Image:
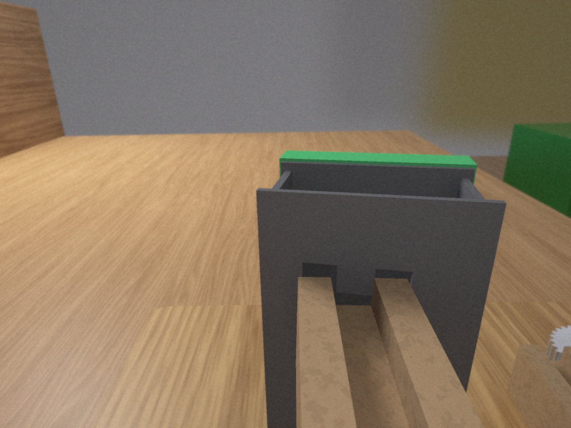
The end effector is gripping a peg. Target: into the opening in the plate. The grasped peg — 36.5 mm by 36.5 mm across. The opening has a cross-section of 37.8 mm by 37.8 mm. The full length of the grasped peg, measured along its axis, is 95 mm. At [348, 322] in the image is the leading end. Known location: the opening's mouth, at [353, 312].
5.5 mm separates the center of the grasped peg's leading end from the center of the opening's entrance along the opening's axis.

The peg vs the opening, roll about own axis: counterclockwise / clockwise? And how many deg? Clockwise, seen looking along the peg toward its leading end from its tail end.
clockwise, 1°
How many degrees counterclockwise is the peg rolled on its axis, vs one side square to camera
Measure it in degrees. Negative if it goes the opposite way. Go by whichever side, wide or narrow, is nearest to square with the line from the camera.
-14
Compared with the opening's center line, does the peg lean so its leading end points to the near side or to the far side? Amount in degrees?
0°
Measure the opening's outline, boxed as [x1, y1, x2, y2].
[302, 263, 412, 358]
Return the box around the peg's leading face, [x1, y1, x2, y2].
[295, 277, 406, 363]
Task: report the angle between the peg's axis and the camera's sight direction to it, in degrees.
39°
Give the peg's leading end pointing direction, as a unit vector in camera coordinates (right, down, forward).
[0.02, -0.38, 0.93]
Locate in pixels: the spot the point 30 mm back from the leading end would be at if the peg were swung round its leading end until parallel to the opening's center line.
[342, 388]
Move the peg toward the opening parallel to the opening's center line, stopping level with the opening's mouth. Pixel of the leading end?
[349, 312]
